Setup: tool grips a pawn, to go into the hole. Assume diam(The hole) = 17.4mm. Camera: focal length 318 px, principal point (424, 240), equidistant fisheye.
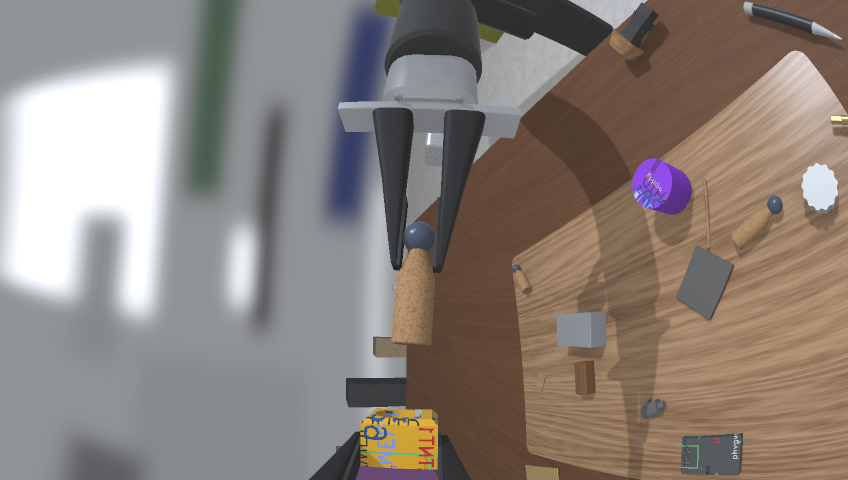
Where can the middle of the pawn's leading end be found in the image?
(411, 344)
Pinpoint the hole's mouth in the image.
(396, 413)
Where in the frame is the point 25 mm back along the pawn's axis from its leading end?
(415, 288)
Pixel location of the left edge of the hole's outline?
(375, 412)
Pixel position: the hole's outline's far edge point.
(396, 409)
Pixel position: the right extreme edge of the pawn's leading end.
(429, 346)
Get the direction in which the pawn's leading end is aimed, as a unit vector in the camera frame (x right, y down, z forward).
[-0.07, 0.93, -0.37]
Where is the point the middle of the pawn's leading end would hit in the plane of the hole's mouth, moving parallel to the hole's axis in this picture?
(410, 414)
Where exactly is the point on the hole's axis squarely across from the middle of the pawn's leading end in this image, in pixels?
(396, 344)
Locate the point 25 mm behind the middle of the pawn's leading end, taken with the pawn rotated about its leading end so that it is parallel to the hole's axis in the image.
(411, 287)
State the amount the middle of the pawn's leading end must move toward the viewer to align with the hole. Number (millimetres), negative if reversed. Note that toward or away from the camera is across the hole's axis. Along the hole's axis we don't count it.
-2
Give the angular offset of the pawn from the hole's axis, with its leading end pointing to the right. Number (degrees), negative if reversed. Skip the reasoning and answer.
-4
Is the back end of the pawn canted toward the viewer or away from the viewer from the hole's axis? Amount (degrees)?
2° away
